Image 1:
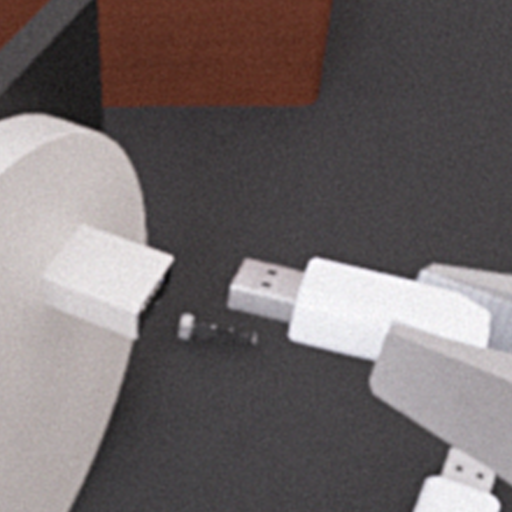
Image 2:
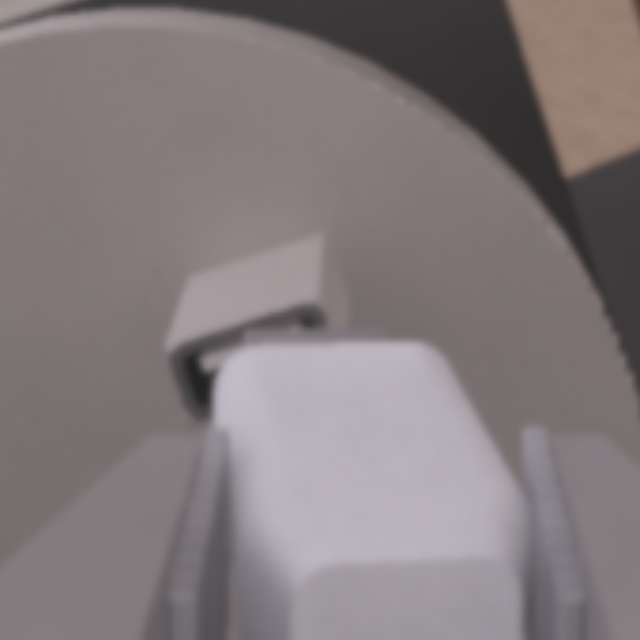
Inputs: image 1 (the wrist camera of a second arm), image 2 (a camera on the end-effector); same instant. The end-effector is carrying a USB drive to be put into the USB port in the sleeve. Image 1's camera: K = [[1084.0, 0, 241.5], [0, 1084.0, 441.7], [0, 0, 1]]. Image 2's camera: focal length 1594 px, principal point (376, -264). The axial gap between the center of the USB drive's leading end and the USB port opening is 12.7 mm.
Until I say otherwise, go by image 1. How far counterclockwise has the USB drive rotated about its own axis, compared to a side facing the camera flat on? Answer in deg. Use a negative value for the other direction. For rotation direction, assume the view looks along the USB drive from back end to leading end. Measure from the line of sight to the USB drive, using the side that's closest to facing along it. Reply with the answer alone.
27

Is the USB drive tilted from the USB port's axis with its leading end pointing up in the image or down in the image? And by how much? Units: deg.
7° down

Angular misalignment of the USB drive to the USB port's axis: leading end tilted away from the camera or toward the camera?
toward

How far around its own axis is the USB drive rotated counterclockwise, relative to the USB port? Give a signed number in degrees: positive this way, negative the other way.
-20

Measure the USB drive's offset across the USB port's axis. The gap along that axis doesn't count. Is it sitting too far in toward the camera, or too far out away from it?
Too far out away from it

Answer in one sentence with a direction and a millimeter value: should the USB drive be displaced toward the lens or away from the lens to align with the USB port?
It should be displaced 2.3 mm toward the lens.
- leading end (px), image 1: (236, 282)
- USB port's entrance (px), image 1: (154, 298)
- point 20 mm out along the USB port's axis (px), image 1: (255, 336)
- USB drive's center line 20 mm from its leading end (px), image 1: (344, 308)
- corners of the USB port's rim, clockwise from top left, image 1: (170, 265), (170, 285), (139, 331), (138, 312)
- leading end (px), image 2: (315, 354)
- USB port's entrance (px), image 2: (254, 361)
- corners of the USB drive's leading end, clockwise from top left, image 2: (244, 329), (386, 326), (384, 380), (242, 383)
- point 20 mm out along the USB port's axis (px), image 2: (235, 460)
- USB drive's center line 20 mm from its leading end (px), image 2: (347, 449)
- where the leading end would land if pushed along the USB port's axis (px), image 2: (320, 301)
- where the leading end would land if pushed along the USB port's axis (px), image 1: (173, 258)

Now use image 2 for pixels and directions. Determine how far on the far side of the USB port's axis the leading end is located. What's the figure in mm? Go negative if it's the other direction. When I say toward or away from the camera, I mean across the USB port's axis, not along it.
-6.4

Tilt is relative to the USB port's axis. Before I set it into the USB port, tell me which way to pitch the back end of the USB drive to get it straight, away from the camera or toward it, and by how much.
Away from the camera by 4°
